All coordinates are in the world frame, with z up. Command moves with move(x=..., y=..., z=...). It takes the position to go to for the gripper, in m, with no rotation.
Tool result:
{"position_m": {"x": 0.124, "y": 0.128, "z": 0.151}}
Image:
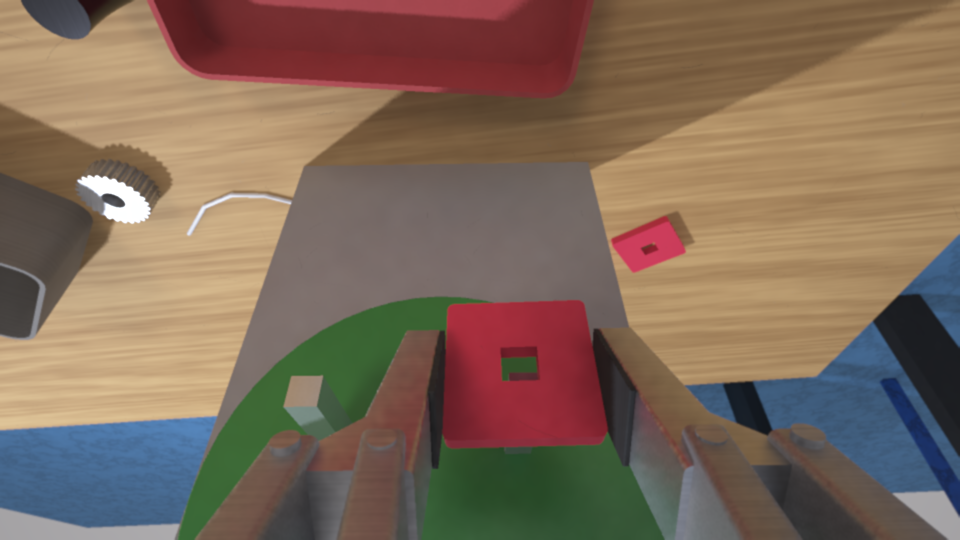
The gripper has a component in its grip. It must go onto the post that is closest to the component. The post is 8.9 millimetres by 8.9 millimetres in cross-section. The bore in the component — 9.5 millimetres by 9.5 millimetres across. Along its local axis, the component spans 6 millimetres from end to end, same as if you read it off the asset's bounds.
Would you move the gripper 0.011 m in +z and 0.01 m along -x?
move(x=0.114, y=0.128, z=0.162)
